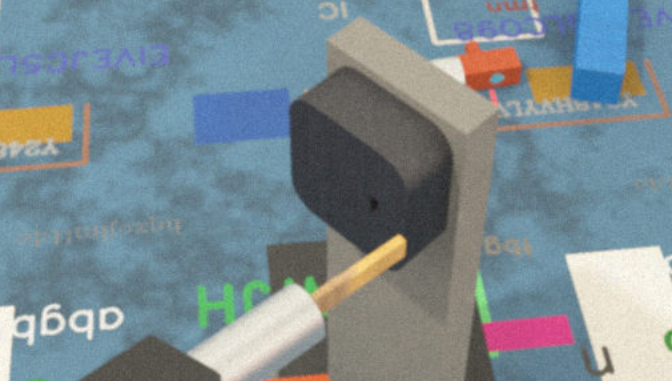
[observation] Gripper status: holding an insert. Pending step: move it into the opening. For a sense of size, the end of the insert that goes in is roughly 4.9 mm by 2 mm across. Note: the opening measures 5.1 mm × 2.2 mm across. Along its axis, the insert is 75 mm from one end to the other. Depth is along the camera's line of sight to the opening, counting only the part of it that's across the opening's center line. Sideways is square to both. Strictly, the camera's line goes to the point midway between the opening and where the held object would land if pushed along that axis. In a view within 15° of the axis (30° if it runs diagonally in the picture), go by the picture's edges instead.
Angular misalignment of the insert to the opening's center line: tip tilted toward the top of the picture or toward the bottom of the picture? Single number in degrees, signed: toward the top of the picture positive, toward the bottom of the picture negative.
-5
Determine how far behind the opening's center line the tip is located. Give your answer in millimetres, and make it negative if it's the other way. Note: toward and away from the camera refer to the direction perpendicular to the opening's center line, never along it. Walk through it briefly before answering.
Tip at (402, 245), opening at (374, 206)
Gap along the axis ≈ 5.0 mm
Pushed straight in, it lands at (419, 230)
Its miss has a component of 19.5 px toward the viewer
Scale that way ≈ 2.36 px/mm
Offset = 19.5 / 2.36 = 8.3 mm
Answer: -8.3
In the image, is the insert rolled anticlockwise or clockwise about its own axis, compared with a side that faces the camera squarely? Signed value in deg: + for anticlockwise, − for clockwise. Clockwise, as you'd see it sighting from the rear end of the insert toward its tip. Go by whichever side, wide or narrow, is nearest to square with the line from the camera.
29
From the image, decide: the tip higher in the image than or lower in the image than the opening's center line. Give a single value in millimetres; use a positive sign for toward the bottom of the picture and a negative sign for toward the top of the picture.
9.6
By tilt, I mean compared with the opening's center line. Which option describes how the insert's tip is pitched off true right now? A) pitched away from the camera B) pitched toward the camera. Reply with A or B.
B
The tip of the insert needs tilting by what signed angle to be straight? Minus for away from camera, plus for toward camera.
-3°
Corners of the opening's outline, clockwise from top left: (370, 195), (378, 201), (377, 217), (370, 211)
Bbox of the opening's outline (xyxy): [370, 195, 378, 217]
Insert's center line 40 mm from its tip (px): (241, 356)
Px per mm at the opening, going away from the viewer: 2.3
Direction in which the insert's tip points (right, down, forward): [0.76, -0.45, 0.47]
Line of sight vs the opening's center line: 62 deg
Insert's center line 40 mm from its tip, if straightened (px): (255, 370)
